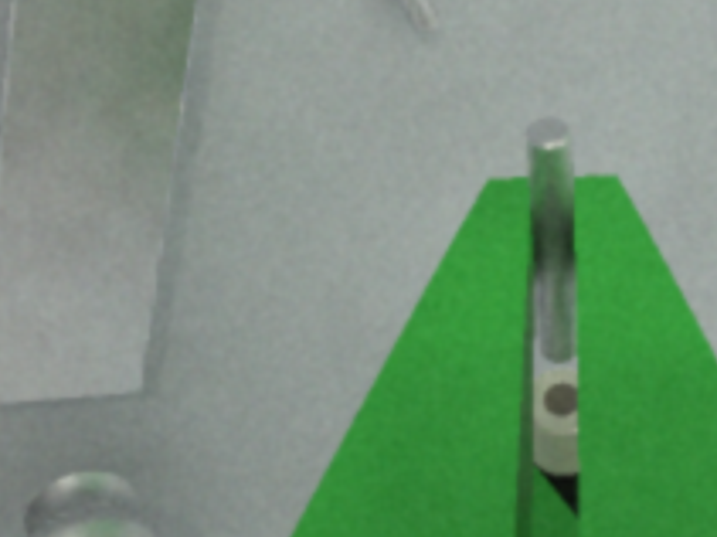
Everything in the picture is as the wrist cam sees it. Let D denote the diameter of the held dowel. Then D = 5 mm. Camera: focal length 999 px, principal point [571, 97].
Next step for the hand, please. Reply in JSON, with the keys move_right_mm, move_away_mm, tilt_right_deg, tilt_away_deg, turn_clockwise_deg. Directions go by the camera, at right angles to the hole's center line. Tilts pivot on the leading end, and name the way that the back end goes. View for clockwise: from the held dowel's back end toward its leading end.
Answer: {"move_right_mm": 0.0, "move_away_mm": 0.0, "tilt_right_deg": 0, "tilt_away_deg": 0, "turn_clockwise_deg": 0}
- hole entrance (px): [561, 399]
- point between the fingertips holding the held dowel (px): [554, 198]
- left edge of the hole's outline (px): [542, 400]
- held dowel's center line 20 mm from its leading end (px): [554, 245]
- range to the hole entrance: 14.4 cm
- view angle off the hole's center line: 34 degrees
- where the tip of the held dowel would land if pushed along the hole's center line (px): [561, 399]
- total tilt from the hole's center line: 0 degrees
